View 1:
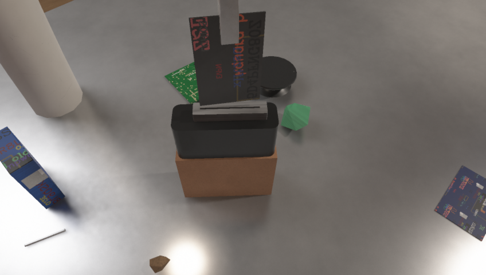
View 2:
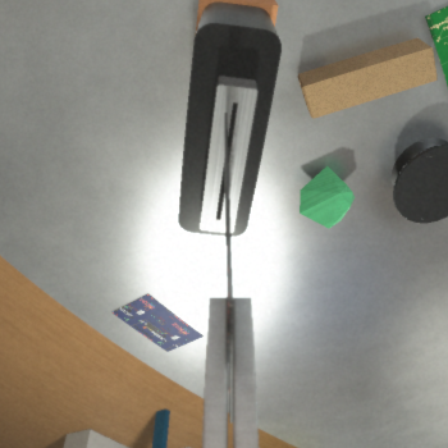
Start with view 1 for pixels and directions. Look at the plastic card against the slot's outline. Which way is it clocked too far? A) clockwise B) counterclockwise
B
